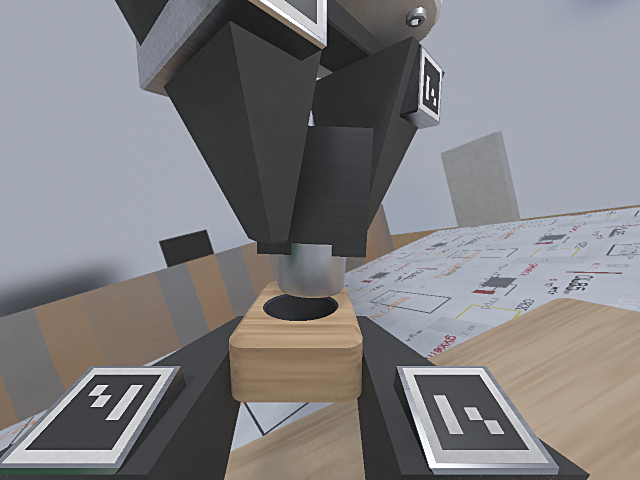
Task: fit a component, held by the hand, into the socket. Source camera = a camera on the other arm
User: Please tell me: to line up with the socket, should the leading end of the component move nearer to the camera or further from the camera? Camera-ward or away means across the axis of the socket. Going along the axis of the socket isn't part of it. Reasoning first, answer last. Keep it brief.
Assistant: Tip at (311, 286), socket at (301, 304)
Gap along the axis ≈ 7.0 mm
Pushed straight in, it lands at (311, 309)
Its miss has a component of 5.0 px nearer to the camera
Scale that way ≈ 1.27 px/mm
Offset = 5.0 / 1.27 = 3.9 mm
Final answer: further
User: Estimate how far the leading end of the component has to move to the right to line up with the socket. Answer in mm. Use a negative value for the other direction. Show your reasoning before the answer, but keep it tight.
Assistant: Tip at (311, 286), socket at (301, 304)
Gap along the axis ≈ 7.0 mm
Pushed straight in, it lands at (311, 309)
Its miss has a component of 10.1 px to the right
Scale that way ≈ 3.29 px/mm
Offset = 10.1 / 3.29 = 3.1 mm
Final answer: -3.1
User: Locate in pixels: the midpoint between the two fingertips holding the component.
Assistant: (317, 236)
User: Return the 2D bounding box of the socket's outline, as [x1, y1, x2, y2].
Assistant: [265, 293, 336, 319]
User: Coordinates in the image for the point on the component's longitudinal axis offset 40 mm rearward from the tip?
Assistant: (315, 145)
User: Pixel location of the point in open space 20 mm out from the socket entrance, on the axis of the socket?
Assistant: (300, 241)
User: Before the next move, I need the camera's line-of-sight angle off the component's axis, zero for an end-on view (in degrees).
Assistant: 72°
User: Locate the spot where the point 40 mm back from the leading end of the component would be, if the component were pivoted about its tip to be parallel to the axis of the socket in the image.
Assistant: (310, 145)
